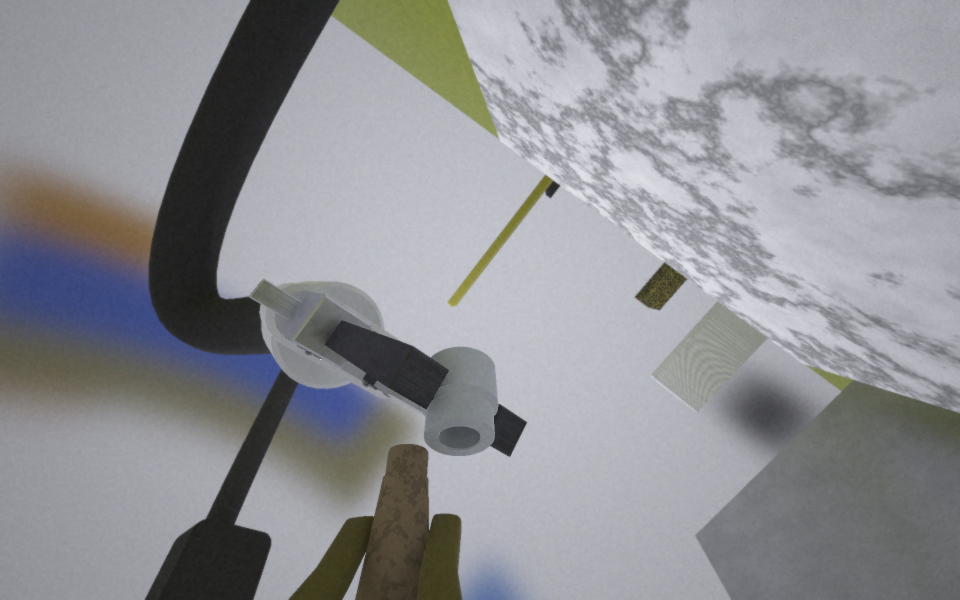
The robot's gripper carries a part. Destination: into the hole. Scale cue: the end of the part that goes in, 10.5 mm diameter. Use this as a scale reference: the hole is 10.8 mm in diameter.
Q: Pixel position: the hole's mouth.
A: (459, 438)
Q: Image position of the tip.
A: (408, 451)
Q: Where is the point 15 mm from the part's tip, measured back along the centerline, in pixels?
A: (402, 515)
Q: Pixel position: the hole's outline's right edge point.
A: (480, 439)
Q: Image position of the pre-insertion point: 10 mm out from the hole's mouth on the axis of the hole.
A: (458, 477)
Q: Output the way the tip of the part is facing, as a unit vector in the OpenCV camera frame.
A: [-0.02, -0.73, 0.69]
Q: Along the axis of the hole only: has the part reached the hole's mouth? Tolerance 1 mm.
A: Yes
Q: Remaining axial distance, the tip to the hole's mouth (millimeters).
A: 0.7 mm
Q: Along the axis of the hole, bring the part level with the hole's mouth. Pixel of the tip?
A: (409, 448)
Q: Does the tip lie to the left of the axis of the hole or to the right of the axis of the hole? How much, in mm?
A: Left, 12.9 mm
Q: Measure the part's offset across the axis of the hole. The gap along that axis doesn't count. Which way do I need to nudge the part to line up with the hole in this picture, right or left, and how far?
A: Right, 12.9 mm
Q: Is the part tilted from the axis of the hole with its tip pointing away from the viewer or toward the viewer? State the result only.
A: Toward
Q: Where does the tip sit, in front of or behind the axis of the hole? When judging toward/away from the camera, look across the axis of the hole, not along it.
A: Behind
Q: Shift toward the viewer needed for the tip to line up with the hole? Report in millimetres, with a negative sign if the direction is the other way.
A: 5.7
